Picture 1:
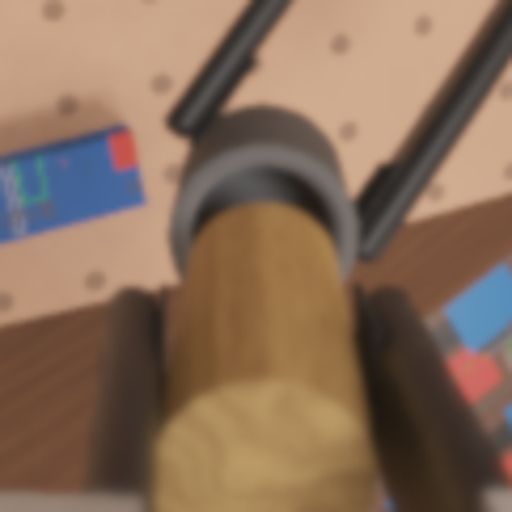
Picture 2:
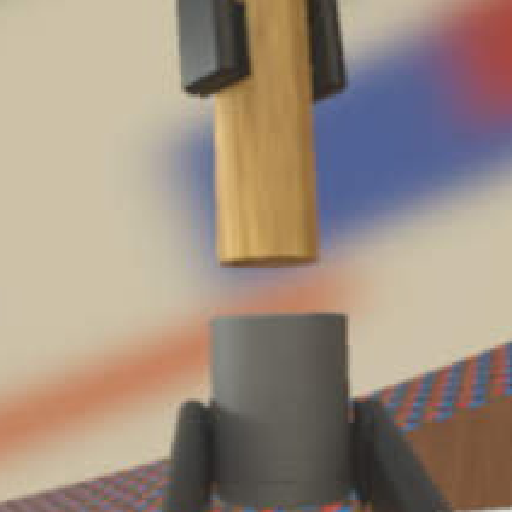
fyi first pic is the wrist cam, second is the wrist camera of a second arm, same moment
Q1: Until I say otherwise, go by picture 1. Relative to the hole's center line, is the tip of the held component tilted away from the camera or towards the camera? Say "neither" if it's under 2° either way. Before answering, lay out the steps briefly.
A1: Tip at [262, 274]
50 mm back along its center line: [263, 434]
If it were straight, that would be at [264, 433]
The difference has a component of 0.6 px away from the camera
At about 10.38 px/mm, that's 0.6 / 10.38 = 0.1 mm
Its tail end leans asin(0.1 / 50) = 0° that way
Answer: neither
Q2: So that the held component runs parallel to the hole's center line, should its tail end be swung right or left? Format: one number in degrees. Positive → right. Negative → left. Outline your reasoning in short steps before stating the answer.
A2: Tip at [262, 274]
50 mm back along its center line: [263, 434]
If it were straight, that would be at [264, 433]
The difference has a component of 0.9 px left
At about 11.61 px/mm, that's 0.9 / 11.61 = 0.1 mm
Its tail end leans asin(0.1 / 50) = 0° that way
Answer: 0
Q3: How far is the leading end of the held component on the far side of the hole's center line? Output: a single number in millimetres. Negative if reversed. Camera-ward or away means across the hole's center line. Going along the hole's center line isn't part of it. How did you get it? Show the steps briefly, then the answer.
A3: Picture 1: tip at [262, 274], hole at [262, 237]
Picture 2: tip at [268, 262], hole at [278, 316]
Let g be the gap along the axis, d the offset away from picture 1's camera, and s the offset to the right in picture 1
s ≈ -0.1 mm
In picture 1 it looks 4.6 mm out along the axis: 0.26 g + 0.97 d = 4.6
In picture 2 it looks 9.6 mm out along the axis: 1.0 g - 0.04 d + 0.03 s = 9.6
Solving: g = 9.7 mm, d = 2.1 mm
Answer: 2.1
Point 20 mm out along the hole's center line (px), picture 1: [263, 282]
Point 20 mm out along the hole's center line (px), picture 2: [274, 203]
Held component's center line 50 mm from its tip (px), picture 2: [258, 2]
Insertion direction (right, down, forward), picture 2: [0.02, 0.97, -0.23]
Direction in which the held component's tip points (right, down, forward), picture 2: [0.02, 0.97, -0.24]
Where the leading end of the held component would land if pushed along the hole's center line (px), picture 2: [270, 317]
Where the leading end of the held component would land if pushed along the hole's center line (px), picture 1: [262, 253]
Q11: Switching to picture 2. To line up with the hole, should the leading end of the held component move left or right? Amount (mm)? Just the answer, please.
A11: Right, 1.3 mm
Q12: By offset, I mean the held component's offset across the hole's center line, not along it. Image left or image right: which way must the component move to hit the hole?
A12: Image right
